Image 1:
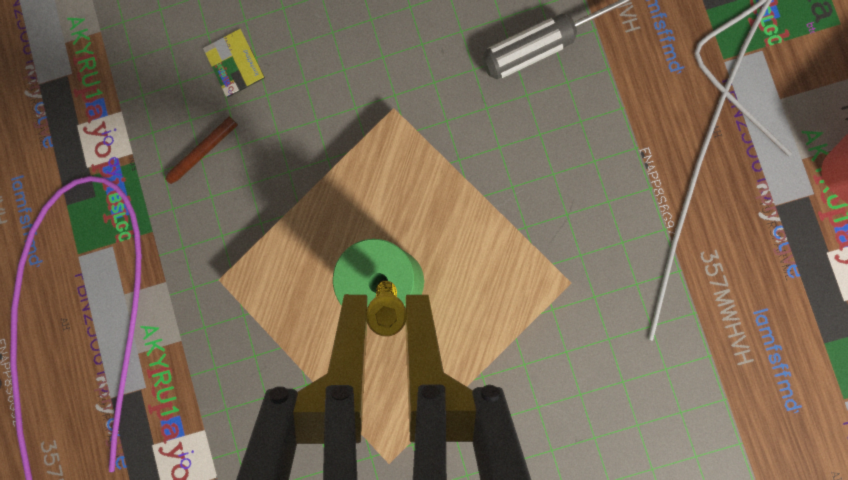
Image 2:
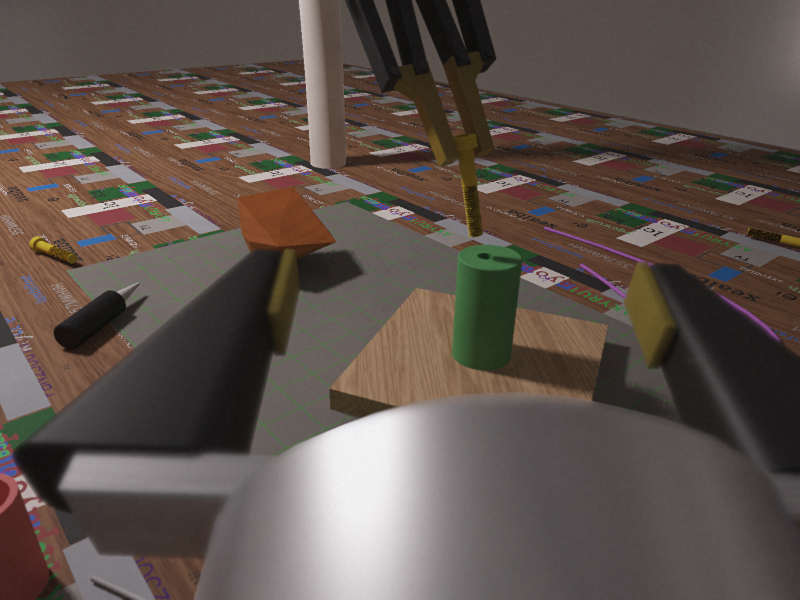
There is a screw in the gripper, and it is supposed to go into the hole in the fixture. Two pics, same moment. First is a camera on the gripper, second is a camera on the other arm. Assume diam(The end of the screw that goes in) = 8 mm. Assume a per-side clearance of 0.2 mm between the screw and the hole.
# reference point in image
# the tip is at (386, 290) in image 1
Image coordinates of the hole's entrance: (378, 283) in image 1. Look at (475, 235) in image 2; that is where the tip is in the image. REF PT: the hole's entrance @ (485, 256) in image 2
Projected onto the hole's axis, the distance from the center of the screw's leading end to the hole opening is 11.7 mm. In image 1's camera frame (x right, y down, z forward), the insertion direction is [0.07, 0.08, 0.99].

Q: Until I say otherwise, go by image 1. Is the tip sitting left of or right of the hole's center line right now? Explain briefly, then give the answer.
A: Tip at (386, 290), hole at (378, 283)
Gap along the axis ≈ 11.7 mm
Pushed straight in, it lands at (390, 290)
Its miss has a component of 11.9 px right
Scale that way ≈ 2.41 px/mm
Offset = 11.9 / 2.41 = 4.9 mm
Final answer: Right
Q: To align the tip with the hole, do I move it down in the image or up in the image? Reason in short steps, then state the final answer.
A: Tip at (386, 290), hole at (378, 283)
Gap along the axis ≈ 11.7 mm
Pushed straight in, it lands at (390, 290)
Its miss has a component of 7.2 px down in the image
Scale that way ≈ 2.44 px/mm
Offset = 7.2 / 2.44 = 3.0 mm
Final answer: Up
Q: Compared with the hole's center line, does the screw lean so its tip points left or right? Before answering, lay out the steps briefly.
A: Tip at (386, 290)
50 mm back along its center line: (386, 316)
If it were straight, that would be at (365, 290)
The difference has a component of 20.9 px right
At about 3.22 px/mm, that's 20.9 / 3.22 = 6.5 mm
Its back end leans asin(6.5 / 50) = 7° that way, so its tip points left
Final answer: Left
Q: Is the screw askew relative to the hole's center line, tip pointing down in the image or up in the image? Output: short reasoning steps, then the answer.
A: Tip at (386, 290)
50 mm back along its center line: (386, 316)
If it were straight, that would be at (365, 290)
The difference has a component of 25.6 px down in the image
At about 3.27 px/mm, that's 25.6 / 3.27 = 7.8 mm
Its back end leans asin(7.8 / 50) = 9° that way, so its tip points up in the image
Final answer: Up
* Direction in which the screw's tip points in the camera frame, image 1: [-0.06, -0.07, 1.00]
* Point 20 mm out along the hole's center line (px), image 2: (488, 220)
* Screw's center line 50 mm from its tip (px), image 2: (463, 138)
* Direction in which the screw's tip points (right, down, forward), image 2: [0.16, 0.91, 0.38]
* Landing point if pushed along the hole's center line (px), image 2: (474, 255)
